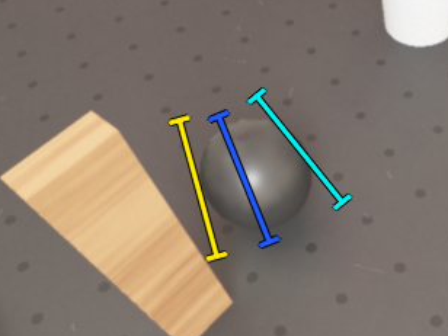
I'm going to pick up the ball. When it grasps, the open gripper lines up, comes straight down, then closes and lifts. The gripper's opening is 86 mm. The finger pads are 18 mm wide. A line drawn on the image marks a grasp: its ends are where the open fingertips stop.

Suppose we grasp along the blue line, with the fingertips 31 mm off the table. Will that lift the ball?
Yes
